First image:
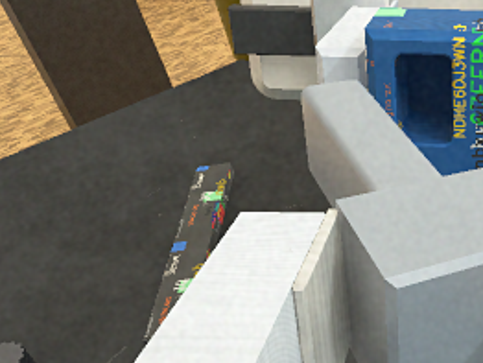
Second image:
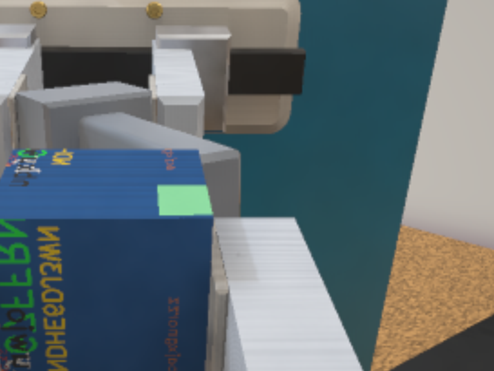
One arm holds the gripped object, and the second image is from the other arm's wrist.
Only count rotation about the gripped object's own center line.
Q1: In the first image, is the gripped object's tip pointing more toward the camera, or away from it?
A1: Away

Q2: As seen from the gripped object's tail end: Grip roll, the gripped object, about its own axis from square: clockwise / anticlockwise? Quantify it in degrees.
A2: Clockwise, 2°

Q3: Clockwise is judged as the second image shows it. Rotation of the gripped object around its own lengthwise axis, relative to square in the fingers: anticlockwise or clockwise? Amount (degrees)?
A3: Anticlockwise, 2°
